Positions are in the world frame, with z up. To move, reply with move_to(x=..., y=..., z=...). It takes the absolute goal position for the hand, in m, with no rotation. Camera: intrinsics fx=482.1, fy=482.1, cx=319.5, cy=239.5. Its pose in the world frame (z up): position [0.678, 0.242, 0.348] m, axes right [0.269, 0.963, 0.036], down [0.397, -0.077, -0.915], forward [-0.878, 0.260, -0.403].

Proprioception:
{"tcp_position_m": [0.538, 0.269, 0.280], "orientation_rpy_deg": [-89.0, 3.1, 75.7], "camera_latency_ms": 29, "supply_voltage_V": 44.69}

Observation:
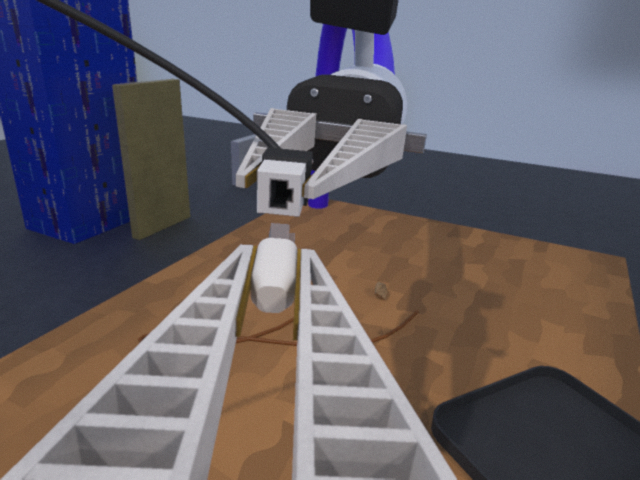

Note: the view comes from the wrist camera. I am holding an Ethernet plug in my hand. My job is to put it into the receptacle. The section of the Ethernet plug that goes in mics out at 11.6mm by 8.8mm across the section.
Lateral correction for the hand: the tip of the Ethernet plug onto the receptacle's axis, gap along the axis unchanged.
move_to(x=0.536, y=0.264, z=0.286)

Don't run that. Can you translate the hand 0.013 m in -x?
move_to(x=0.525, y=0.269, z=0.280)
